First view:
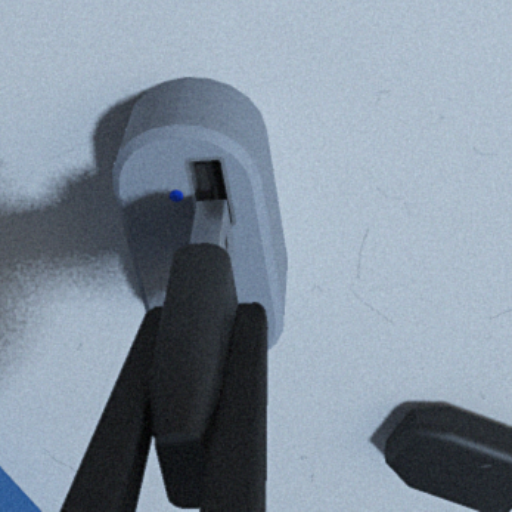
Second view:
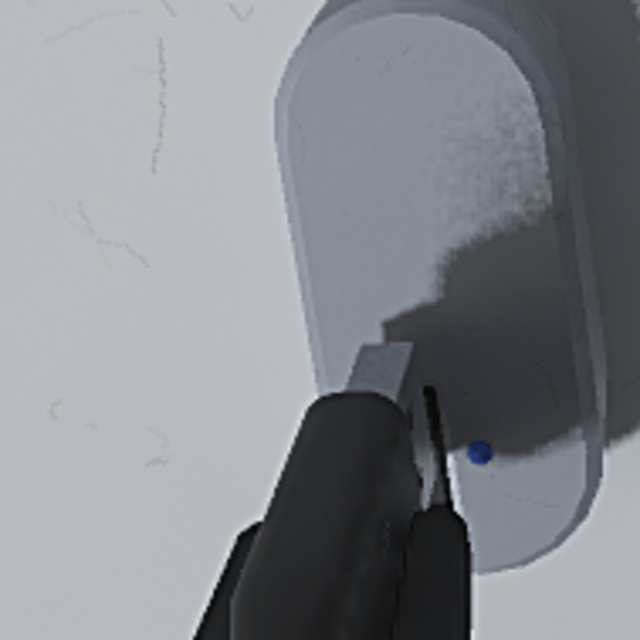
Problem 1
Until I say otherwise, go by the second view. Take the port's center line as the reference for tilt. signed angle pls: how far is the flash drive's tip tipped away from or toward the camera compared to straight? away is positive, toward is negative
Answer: -2°

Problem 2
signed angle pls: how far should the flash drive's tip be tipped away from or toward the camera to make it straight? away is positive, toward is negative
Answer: +2°

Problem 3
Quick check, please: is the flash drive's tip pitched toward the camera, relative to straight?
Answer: Yes

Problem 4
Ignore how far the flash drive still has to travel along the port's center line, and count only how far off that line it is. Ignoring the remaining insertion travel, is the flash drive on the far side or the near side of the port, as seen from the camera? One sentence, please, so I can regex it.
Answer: It is on the near side.

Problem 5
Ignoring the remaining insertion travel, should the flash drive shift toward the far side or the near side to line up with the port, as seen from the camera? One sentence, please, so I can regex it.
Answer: It should shift toward the far side.

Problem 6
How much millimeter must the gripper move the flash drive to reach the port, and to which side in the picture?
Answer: 2.3 mm to the right

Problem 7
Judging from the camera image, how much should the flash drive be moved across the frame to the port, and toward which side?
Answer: 2.3 mm toward the right

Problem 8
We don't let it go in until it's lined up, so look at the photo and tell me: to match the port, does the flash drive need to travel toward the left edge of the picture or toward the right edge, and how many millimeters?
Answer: Toward the right edge, 2.3 mm
